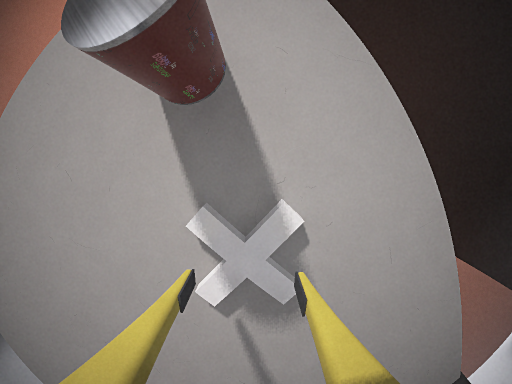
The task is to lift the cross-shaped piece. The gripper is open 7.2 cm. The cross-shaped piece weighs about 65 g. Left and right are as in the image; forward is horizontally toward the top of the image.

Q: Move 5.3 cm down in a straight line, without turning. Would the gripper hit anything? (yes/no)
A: yes
